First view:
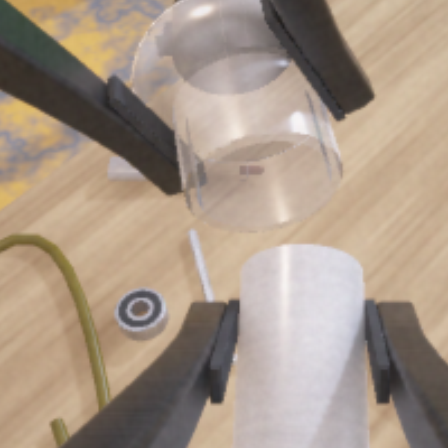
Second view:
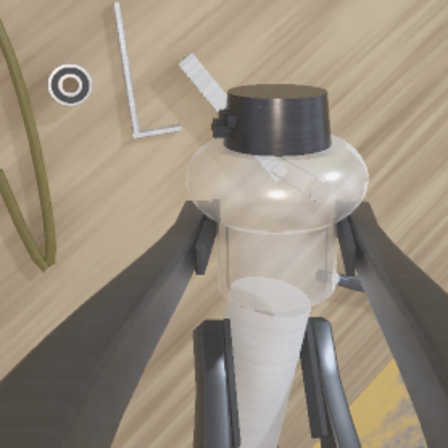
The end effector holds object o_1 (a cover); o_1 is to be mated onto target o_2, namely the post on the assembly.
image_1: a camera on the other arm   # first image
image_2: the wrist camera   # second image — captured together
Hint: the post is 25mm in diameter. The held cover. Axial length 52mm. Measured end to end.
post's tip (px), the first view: (302, 274)
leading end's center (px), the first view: (265, 186)
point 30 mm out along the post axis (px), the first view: (302, 156)
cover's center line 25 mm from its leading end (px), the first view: (244, 95)
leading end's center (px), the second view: (276, 282)
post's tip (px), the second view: (270, 295)
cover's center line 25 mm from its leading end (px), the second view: (277, 194)
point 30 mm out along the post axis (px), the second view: (292, 202)
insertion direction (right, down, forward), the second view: [-0.21, 0.96, 0.18]
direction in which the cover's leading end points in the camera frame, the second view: [-0.01, 0.97, 0.23]
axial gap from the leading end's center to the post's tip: 11.8 mm
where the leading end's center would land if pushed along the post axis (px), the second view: (267, 322)
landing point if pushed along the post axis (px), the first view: (263, 238)

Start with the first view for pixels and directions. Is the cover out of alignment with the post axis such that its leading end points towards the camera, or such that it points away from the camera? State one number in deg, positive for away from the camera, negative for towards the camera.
-3

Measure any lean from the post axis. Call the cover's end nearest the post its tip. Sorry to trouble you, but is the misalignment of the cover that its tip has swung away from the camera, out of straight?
No

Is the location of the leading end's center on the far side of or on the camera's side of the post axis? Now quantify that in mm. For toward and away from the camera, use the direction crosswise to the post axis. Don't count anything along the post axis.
14.4 mm to the camera's side

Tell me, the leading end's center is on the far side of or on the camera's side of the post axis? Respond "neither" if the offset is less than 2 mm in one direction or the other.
camera's side

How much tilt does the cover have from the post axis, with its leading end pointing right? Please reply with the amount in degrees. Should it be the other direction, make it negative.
12

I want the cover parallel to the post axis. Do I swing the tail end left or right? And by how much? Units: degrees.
12° right

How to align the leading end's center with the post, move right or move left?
right

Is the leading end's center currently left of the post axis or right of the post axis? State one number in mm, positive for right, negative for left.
-7.8

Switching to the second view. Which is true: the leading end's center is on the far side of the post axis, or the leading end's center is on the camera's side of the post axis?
camera's side

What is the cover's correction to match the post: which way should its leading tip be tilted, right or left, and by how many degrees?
Left, 12 degrees

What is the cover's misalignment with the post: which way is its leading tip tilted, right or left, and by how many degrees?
Right, 12 degrees
